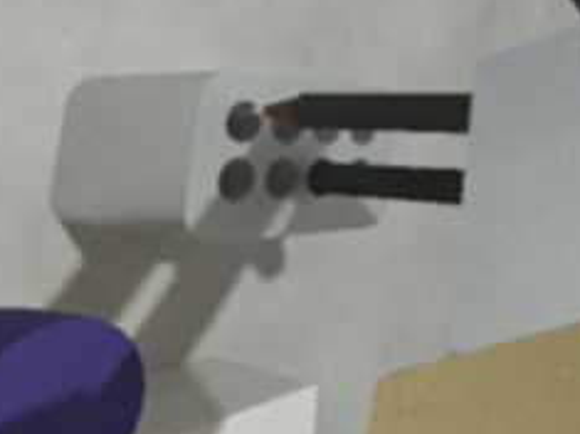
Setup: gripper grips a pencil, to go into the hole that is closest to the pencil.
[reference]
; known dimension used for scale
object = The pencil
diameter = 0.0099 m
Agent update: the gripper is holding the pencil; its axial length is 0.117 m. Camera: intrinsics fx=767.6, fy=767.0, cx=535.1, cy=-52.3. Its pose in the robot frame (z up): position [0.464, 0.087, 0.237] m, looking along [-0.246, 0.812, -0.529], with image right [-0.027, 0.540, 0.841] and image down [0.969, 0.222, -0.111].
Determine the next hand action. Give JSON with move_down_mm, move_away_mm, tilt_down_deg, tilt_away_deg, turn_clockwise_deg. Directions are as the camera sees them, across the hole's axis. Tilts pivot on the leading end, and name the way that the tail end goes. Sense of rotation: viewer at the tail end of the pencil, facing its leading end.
{"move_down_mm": 2.9, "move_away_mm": -1.3, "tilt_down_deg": 0, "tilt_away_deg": 0, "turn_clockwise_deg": 0}
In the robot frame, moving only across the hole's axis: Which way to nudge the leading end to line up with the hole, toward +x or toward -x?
+x
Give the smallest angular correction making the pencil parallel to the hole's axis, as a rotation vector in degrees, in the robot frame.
[0, 0, 0]
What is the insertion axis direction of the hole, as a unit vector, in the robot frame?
[0.00, 0.00, -1.00]
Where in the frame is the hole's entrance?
(243, 121)
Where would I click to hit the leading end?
(254, 110)
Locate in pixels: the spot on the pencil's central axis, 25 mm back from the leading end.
(322, 111)
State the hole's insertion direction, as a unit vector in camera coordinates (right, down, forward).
[-0.84, 0.11, 0.53]
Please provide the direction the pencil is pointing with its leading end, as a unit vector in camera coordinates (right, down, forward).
[-0.85, 0.10, 0.52]
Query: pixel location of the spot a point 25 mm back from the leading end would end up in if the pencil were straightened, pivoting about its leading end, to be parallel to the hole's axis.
(321, 110)
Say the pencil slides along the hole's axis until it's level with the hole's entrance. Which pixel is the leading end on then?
(248, 110)
